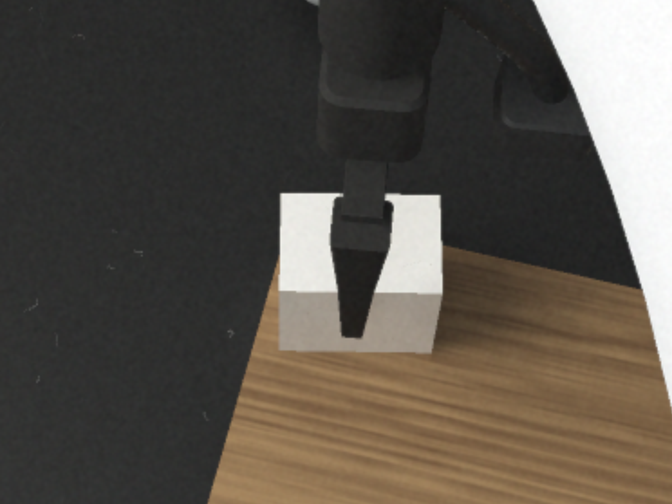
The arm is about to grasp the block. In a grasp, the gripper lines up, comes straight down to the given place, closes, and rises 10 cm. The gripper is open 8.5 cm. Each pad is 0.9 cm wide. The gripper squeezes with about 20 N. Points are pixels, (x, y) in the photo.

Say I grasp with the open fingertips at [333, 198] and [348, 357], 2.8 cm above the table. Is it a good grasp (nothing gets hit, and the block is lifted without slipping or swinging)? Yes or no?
Yes
